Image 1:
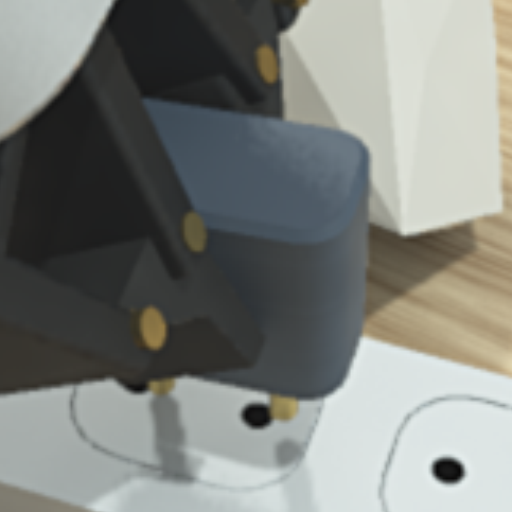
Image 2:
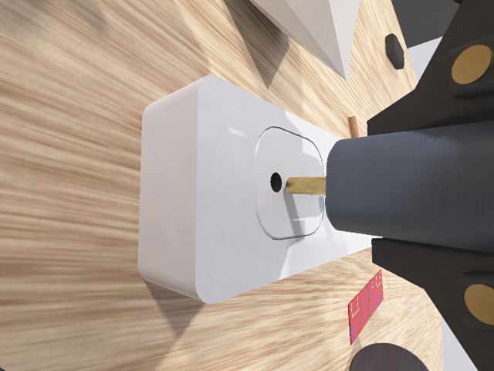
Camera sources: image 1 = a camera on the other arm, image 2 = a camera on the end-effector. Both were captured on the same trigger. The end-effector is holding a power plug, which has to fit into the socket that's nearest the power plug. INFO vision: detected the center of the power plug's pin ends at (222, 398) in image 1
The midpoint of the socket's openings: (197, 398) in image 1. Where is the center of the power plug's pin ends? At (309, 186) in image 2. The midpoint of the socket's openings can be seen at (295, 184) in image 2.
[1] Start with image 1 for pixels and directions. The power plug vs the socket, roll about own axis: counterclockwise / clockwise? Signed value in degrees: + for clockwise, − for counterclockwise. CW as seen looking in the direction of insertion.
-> -1
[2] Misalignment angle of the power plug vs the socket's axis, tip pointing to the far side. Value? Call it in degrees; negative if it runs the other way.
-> 2
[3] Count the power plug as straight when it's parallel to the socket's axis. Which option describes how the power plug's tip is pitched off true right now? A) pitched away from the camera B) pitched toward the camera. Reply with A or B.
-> A
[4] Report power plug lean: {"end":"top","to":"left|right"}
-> {"end":"top","to":"left"}
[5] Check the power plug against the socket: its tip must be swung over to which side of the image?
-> Left
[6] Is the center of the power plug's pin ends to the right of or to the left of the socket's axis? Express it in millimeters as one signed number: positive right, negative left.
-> 3.7
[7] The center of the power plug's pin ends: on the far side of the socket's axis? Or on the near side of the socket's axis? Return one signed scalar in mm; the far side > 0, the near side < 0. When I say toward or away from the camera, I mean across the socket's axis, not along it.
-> -1.4
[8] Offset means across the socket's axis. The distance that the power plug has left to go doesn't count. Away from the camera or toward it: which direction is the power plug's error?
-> Toward the camera.
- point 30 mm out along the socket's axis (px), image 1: (206, 259)
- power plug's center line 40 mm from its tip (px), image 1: (205, 212)
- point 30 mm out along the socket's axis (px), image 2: (423, 176)
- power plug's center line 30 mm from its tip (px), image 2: (436, 188)
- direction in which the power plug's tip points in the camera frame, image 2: [-0.69, -0.02, 0.73]
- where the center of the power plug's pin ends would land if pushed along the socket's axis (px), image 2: (302, 187)
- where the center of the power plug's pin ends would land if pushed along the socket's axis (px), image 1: (221, 407)
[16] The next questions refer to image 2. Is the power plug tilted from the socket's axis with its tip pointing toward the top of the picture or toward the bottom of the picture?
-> up
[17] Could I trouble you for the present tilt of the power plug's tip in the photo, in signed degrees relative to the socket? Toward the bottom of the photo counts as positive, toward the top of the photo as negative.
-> -3°
